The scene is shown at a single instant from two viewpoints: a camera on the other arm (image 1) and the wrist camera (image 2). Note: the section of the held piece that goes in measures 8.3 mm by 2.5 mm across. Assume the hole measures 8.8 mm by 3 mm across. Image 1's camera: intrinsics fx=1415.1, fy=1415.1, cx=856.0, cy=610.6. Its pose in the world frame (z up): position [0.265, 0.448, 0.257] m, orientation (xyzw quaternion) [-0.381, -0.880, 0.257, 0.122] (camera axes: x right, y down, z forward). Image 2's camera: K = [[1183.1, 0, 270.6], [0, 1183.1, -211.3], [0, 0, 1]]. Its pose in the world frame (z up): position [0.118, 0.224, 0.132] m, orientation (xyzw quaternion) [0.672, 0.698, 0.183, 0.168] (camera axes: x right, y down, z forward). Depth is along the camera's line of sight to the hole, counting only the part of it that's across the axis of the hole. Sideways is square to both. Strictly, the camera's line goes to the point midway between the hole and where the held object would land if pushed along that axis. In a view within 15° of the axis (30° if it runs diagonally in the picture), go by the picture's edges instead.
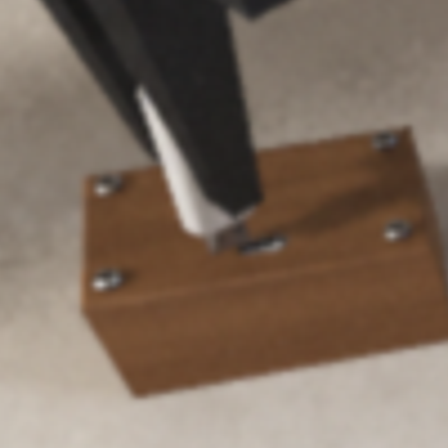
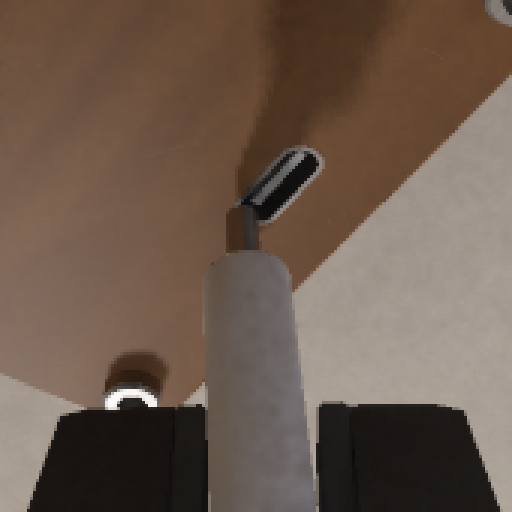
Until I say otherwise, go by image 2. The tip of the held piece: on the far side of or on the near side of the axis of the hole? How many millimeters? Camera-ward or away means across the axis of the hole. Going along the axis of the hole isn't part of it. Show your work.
Image 2: tip at (241, 243), hole at (278, 185)
Image 1: tip at (229, 244), hole at (262, 245)
Let g be the gap along the axis, d the offset away from image 2's camera, and s the offset to the right in image 2
s ≈ -2.9 mm
In image 2 it looks 4.2 mm out along the axis: 0.73 g + 0.68 d + 0.01 s = 4.2
In image 1 it looks 1.8 mm out along the axis: 0.77 g - 0.23 d - 0.59 s = 1.8
Solving: g = 1.5 mm, d = 4.6 mm
=> Far side, 4.6 mm
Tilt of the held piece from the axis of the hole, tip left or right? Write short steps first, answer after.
Tip at (241, 243)
20 mm back along its center line: (258, 480)
If it were straight, that would be at (238, 498)
The difference has a component of 20.2 px right
At about 15.69 px/mm, that's 20.2 / 15.69 = 1.3 mm
Its tail end leans asin(1.3 / 20) = 4° that way, so its tip points left
=> Left
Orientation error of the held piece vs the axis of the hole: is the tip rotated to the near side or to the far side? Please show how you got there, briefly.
If it were straight, the held piece would be seen about 50° from end-on
It's seen about 45° from end-on
Its tail end leans 50 - 45 = 5° to the near side, so its tip points to the far side
=> Far side
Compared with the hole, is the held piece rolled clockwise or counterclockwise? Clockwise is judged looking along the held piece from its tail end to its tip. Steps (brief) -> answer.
Across its tip, its midline runs from (226, 244) to (257, 242)
Matched to the hole, that would run from (228, 237) to (255, 249)
So it's rolled about 34° counterclockwise
=> Counterclockwise
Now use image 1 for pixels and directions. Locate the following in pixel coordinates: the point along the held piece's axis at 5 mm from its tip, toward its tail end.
(223, 224)
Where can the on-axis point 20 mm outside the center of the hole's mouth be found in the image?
(225, 160)
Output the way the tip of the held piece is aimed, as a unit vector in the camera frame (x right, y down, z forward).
[-0.13, 0.56, 0.82]
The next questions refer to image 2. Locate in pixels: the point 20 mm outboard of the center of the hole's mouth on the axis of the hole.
(283, 430)
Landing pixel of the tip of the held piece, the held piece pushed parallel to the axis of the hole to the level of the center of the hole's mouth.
(242, 228)
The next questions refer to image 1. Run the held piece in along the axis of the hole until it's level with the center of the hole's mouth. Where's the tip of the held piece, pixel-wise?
(232, 250)
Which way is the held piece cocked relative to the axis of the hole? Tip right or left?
Left
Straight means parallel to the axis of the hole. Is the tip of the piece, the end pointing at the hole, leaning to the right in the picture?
No
